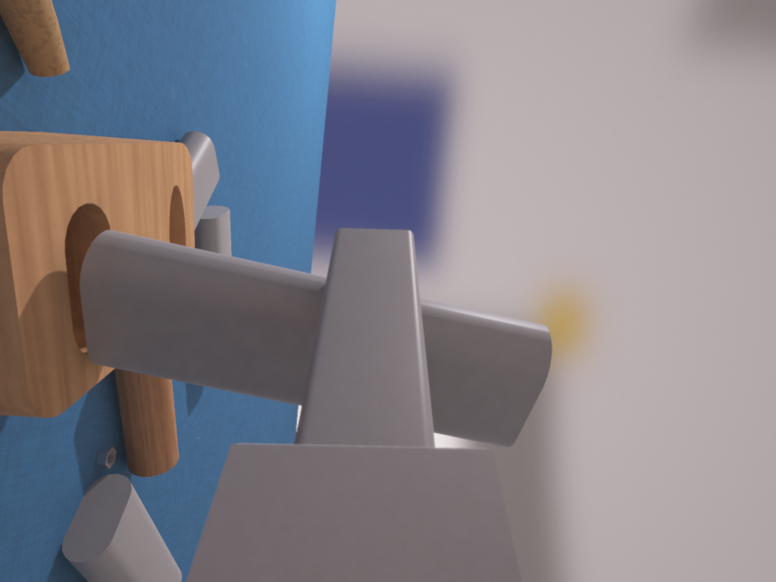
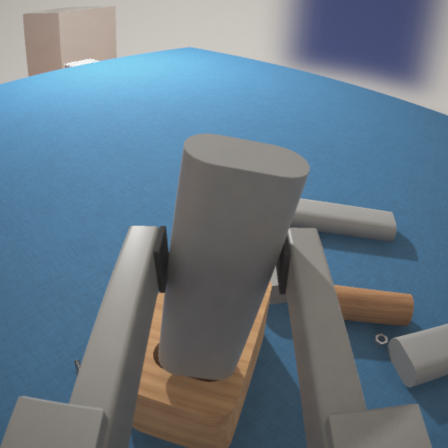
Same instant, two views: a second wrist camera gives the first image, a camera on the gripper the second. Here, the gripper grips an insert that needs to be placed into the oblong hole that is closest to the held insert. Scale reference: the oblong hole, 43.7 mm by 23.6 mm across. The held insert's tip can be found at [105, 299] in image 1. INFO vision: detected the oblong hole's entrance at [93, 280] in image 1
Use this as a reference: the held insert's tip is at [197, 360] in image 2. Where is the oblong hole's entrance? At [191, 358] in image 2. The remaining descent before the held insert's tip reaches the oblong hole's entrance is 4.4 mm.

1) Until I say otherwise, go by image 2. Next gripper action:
Swing the insert's tail end 8° left and 4° away from the camera, pivoting on its tip. Roll it 15° clockwise, as seen from its tail end. Move the insert 3 mm left and 4 mm away from the camera. Then slide it straight in.
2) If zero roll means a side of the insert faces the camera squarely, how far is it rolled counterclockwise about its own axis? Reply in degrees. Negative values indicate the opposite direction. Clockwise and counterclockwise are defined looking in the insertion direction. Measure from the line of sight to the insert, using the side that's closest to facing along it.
8
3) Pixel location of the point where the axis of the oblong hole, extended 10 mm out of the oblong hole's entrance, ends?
[190, 348]
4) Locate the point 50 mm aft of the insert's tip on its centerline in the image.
[211, 301]
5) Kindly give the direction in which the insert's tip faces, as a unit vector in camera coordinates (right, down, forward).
[-0.20, 0.80, 0.57]
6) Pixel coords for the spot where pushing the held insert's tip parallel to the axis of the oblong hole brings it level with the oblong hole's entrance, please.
[197, 364]
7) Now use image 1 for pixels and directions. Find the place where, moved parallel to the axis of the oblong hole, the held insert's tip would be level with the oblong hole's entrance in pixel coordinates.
[89, 298]
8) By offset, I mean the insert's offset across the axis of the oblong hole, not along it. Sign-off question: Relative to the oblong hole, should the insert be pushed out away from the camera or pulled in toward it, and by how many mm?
Out away from the camera, 1 mm
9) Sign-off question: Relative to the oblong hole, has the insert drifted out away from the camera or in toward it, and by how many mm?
In toward the camera, 1 mm
